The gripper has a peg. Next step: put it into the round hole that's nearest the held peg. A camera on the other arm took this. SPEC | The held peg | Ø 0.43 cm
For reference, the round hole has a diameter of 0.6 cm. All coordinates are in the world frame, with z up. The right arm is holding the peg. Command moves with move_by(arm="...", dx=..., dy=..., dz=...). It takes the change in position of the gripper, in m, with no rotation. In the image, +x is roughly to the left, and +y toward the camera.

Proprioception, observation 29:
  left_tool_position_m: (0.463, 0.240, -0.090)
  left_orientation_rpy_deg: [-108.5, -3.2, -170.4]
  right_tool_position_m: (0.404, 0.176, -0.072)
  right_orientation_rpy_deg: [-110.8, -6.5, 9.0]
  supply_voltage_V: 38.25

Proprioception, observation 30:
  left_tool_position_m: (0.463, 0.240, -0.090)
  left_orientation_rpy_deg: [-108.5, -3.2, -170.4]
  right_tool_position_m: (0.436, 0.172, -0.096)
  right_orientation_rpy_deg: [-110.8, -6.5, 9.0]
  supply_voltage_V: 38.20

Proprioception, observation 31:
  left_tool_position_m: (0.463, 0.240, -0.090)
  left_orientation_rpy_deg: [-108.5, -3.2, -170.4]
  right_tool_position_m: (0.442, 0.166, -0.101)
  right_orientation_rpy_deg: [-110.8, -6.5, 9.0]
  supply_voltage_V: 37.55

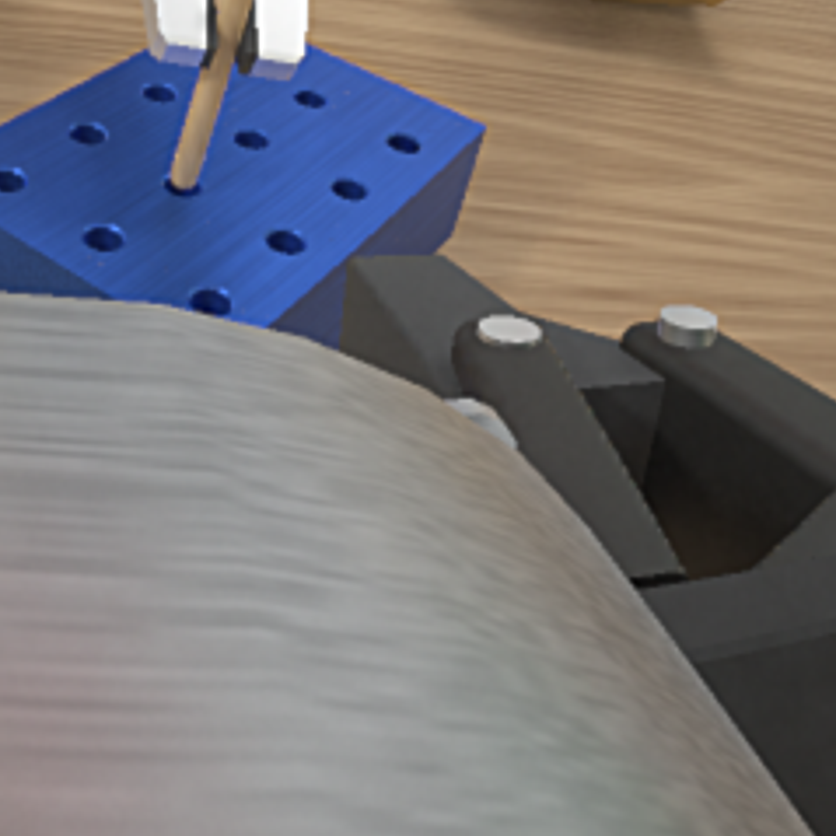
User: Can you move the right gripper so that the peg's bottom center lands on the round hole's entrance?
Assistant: move_by(arm="right", dx=0.000, dy=-0.002, dz=-0.001)
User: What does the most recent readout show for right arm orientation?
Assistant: [-110.8, -6.5, 9.0]
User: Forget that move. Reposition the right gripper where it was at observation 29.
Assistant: move_by(arm="right", dx=-0.038, dy=0.010, dz=0.029)
